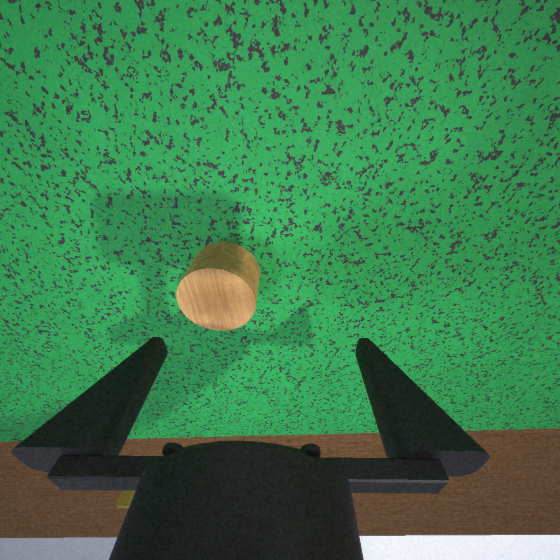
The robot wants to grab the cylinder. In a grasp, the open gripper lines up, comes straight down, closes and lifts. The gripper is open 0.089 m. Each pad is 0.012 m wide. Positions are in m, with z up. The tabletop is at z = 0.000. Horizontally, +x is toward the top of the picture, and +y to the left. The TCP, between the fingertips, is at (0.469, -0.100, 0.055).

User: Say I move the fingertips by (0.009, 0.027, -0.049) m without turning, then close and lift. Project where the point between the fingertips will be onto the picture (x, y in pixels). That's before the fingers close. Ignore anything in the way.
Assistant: (222, 273)

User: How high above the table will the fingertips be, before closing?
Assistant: 0.006 m

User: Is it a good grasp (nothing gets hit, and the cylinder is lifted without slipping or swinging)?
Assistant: Yes.

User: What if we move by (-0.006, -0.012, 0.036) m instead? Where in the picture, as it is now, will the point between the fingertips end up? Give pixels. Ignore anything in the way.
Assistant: (287, 435)

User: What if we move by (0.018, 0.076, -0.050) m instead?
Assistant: (136, 258)
